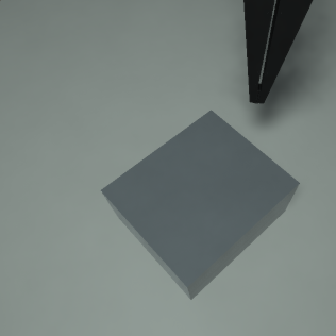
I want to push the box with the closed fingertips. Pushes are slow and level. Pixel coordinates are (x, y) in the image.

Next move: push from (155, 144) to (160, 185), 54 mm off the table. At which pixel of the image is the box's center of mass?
(201, 201)

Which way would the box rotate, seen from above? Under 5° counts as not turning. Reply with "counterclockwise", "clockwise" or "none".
counterclockwise
